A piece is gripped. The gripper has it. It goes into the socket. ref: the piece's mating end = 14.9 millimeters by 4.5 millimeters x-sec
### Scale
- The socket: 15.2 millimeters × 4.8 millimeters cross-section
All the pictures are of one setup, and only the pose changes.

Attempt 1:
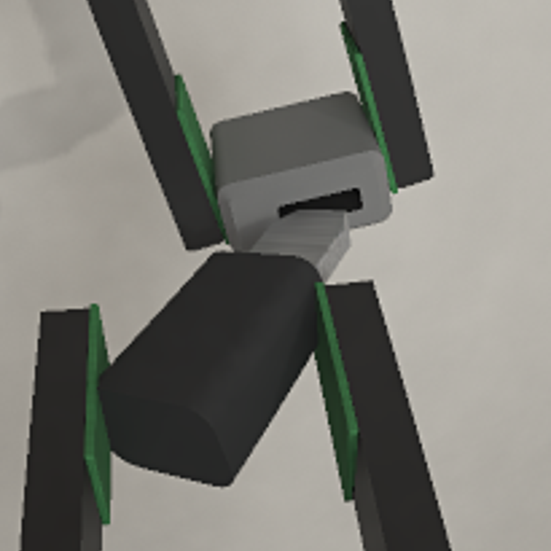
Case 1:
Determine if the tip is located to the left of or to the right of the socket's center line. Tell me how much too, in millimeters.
right, 0.1 mm

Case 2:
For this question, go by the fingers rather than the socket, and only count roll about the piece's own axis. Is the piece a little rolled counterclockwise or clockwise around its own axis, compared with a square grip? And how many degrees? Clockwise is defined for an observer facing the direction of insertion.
counterclockwise, 16°

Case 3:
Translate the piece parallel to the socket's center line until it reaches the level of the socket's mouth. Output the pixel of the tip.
(320, 208)

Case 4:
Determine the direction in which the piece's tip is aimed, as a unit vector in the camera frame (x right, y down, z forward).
[0.52, -0.46, 0.72]

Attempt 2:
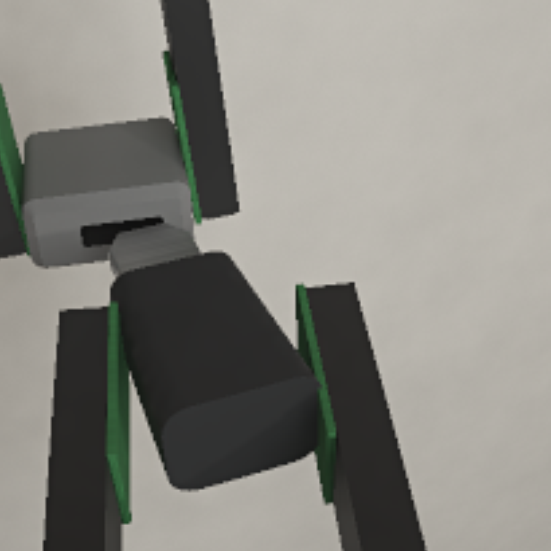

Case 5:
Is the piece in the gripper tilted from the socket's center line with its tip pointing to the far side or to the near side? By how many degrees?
far side, 4°

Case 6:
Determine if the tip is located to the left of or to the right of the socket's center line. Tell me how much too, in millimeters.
right, 3.5 mm

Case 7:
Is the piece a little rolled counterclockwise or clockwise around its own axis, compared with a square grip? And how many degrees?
0°

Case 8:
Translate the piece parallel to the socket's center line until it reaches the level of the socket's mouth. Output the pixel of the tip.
(142, 231)

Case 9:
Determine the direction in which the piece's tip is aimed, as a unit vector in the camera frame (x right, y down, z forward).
[-0.28, -0.35, 0.89]

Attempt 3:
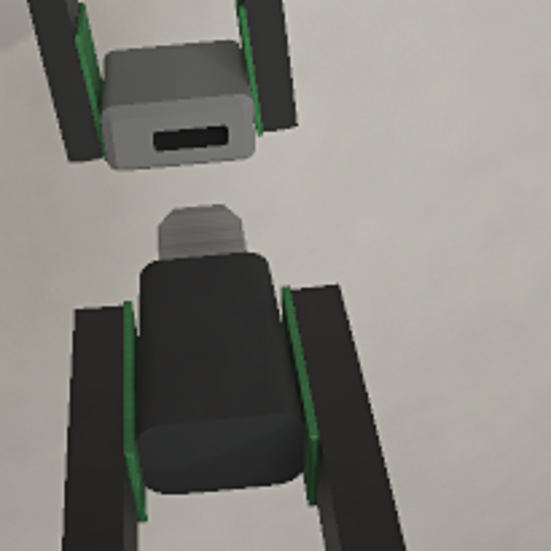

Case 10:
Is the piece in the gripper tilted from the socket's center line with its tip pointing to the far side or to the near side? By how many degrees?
0°

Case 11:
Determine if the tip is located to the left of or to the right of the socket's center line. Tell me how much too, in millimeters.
0.0 mm

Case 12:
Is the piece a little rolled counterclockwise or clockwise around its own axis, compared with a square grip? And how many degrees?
0°

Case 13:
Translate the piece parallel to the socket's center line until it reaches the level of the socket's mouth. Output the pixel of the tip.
(190, 138)

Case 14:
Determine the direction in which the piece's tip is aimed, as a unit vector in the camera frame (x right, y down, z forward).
[-0.04, -0.49, 0.87]

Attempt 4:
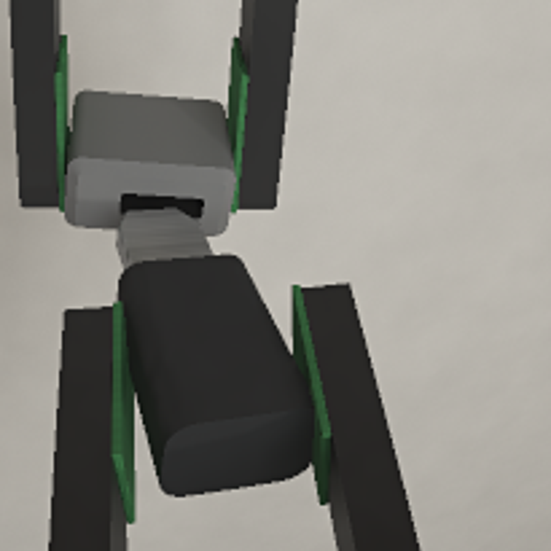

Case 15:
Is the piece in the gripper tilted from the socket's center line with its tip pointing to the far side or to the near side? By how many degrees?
near side, 1°

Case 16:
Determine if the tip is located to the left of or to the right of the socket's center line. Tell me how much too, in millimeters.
left, 2.0 mm

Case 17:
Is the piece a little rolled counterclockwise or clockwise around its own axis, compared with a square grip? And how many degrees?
clockwise, 11°

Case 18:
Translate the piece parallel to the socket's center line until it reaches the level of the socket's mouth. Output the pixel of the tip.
(150, 205)

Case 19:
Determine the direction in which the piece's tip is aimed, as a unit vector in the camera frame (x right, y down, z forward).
[-0.25, -0.48, 0.84]

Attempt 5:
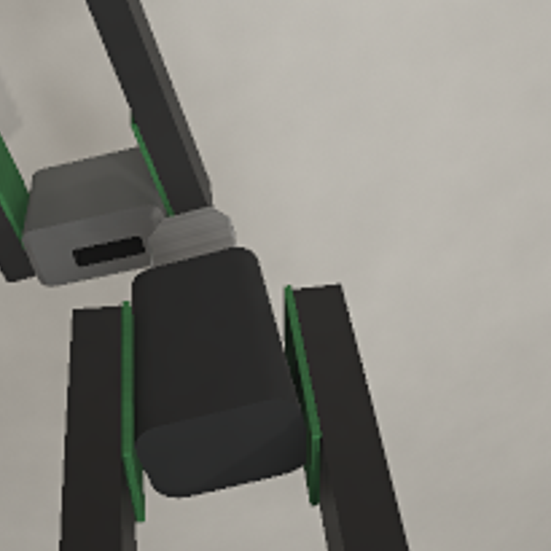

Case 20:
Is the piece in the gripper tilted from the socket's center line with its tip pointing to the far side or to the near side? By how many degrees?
far side, 1°

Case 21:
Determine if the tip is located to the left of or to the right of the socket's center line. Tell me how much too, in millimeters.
right, 15.6 mm

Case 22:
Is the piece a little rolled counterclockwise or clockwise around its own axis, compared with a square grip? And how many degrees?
counterclockwise, 10°

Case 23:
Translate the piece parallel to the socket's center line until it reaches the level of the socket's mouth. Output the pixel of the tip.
(184, 161)

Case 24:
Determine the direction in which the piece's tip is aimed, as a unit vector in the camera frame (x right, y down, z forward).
[-0.08, -0.45, 0.89]

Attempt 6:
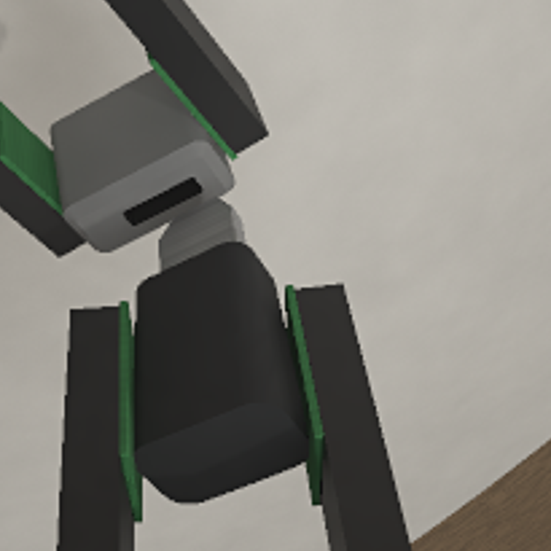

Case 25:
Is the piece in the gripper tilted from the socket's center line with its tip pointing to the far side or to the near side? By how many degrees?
far side, 11°

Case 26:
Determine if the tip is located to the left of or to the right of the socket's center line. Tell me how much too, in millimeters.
right, 5.6 mm

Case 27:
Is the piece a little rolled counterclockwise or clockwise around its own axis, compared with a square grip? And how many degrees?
counterclockwise, 25°

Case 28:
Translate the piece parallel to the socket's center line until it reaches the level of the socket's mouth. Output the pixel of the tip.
(191, 191)

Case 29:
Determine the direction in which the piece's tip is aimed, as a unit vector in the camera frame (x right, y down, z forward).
[-0.04, -0.49, 0.87]

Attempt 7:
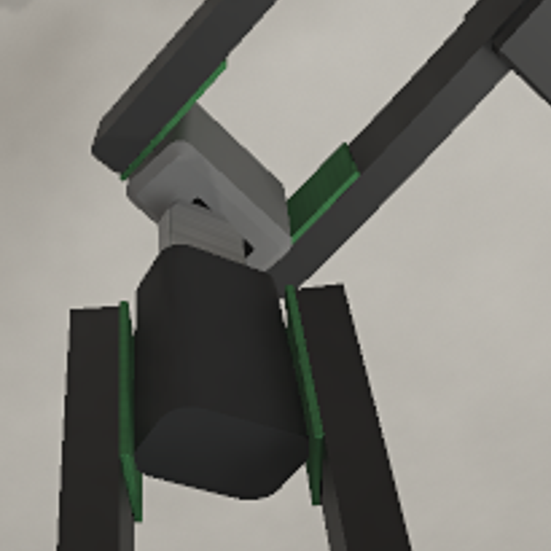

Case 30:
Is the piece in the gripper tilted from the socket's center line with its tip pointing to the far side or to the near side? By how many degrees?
near side, 12°

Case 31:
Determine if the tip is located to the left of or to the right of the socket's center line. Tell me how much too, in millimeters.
left, 3.6 mm

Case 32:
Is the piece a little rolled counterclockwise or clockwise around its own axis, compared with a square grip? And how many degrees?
clockwise, 32°

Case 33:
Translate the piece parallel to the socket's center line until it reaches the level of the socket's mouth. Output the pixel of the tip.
(198, 209)

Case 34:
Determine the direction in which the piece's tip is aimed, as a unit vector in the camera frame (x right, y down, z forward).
[-0.04, -0.49, 0.87]

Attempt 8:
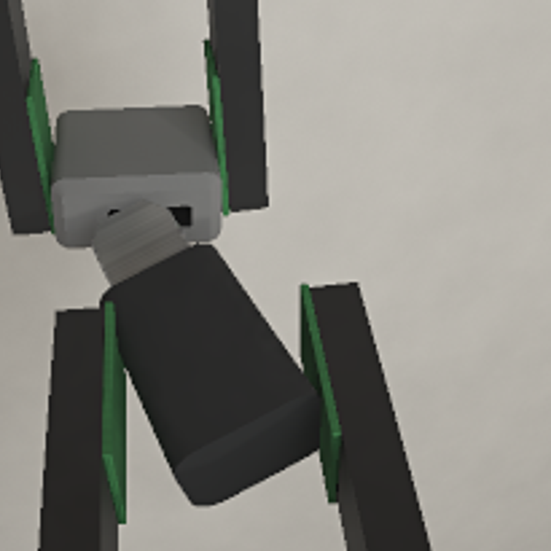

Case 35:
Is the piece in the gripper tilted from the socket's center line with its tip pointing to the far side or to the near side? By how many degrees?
near side, 4°

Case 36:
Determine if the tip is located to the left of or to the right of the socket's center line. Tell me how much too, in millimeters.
left, 4.9 mm

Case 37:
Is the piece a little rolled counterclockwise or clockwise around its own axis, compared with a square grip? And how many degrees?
counterclockwise, 12°

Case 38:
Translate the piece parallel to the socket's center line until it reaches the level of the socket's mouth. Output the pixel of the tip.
(122, 209)

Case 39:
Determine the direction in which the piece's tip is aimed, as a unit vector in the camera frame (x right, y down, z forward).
[-0.37, -0.49, 0.79]
